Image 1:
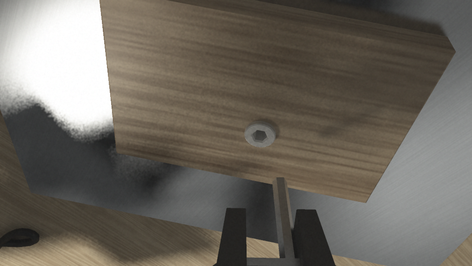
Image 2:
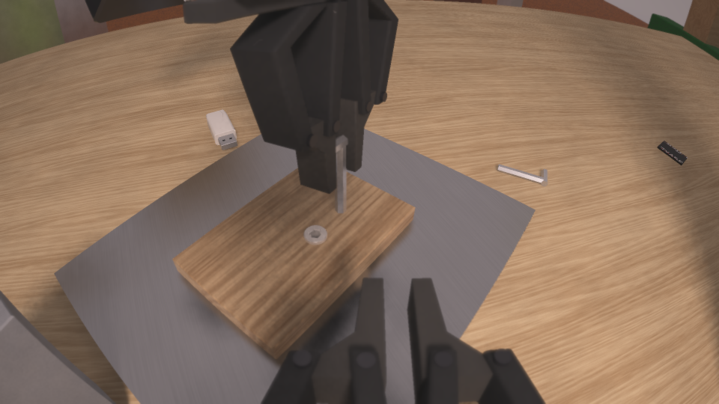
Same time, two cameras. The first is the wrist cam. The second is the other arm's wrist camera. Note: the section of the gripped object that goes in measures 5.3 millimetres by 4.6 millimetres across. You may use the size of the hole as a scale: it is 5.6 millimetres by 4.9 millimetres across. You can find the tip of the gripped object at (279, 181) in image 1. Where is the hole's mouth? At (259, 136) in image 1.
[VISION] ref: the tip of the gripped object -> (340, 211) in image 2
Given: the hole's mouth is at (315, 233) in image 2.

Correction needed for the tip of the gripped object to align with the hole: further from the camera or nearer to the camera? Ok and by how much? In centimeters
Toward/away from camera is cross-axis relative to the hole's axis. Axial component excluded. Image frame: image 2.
Nearer, 0.2 cm
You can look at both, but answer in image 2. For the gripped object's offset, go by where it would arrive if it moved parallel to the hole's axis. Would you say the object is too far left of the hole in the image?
No
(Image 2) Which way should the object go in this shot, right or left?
It should go left.
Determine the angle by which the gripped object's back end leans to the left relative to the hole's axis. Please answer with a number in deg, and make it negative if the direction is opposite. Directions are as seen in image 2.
1
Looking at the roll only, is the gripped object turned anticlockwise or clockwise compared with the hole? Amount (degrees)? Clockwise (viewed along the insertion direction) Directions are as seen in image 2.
Anticlockwise, 7°
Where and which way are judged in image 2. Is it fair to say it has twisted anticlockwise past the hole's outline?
Yes
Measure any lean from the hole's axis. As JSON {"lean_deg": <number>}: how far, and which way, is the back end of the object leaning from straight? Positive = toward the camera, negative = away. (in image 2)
{"lean_deg": -10}
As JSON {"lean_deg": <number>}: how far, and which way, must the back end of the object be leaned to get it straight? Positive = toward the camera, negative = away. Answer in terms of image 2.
{"lean_deg": 10}
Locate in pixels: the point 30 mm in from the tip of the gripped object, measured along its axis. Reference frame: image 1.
(287, 249)
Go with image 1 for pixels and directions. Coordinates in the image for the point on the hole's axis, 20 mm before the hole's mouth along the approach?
(253, 175)
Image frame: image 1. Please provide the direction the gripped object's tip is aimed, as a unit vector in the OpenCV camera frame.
[0.02, -0.58, 0.81]
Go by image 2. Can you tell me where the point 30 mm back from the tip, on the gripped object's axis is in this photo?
(340, 155)
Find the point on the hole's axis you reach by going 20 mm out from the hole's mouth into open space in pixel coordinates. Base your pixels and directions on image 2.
(313, 204)
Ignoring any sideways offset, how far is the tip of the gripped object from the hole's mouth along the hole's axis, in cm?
1.3 cm
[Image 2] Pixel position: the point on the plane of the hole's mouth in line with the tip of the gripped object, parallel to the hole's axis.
(340, 229)
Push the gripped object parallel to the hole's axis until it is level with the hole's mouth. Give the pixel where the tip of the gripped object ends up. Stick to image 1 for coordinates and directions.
(281, 156)
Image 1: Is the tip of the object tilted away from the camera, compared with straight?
Yes
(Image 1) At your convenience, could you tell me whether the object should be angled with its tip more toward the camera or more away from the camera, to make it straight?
Toward
